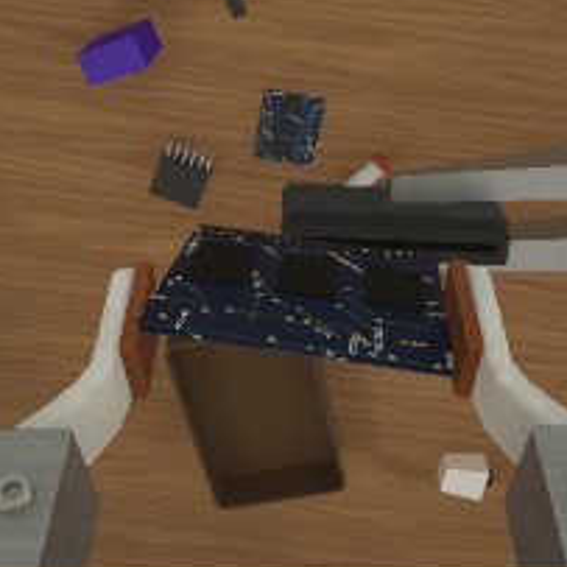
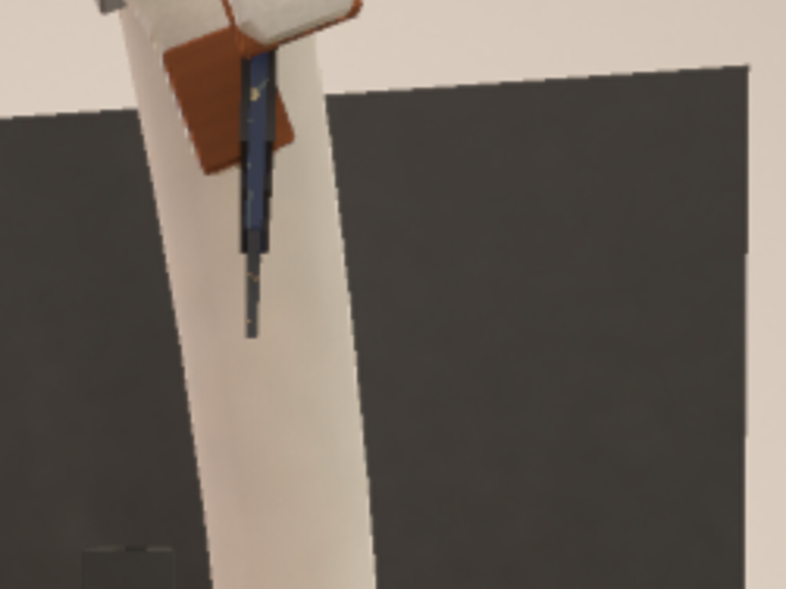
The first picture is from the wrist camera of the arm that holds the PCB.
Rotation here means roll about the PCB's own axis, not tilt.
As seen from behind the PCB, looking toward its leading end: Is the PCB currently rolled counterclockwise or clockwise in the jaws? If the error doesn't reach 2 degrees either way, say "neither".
clockwise
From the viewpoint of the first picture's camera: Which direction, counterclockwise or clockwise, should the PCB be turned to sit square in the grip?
counterclockwise
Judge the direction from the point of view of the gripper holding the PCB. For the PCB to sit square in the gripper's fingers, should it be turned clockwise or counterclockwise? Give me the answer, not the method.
counterclockwise
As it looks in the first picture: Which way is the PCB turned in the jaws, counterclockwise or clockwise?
clockwise
